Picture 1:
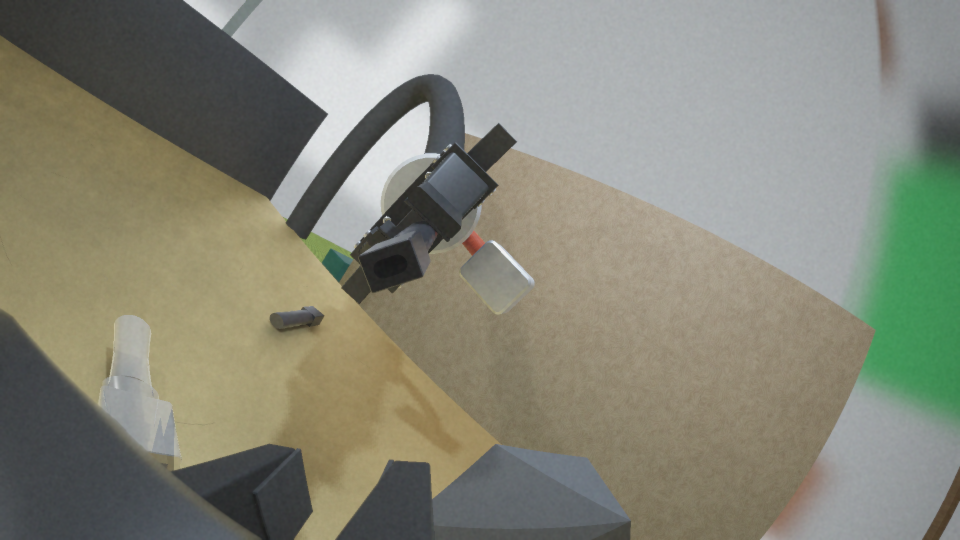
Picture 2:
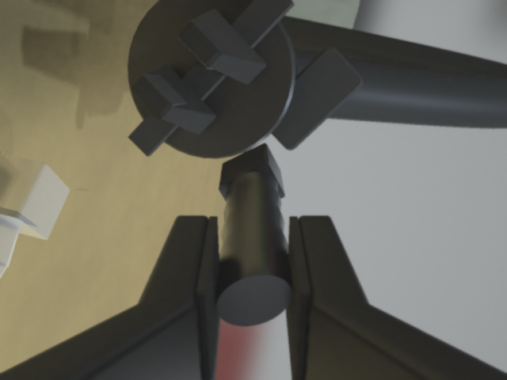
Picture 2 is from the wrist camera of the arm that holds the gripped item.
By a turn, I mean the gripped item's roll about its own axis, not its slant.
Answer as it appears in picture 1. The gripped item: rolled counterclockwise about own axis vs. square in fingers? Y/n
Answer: No
